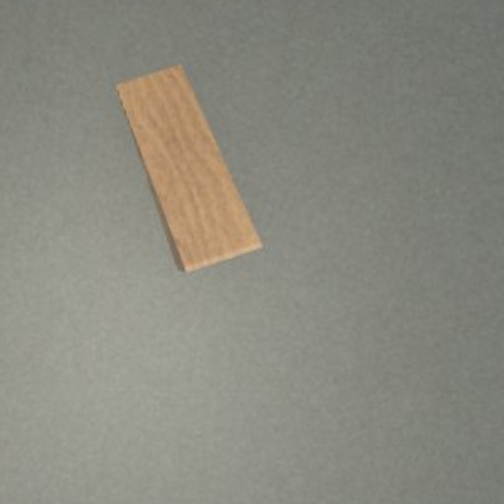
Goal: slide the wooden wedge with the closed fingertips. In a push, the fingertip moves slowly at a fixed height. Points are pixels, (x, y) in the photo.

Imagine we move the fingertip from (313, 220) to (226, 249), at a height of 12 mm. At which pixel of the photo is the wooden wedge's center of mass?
(190, 188)

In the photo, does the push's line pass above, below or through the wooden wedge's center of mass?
Below it

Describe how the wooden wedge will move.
It slides, and turns clockwise by about 15° (seen from above).
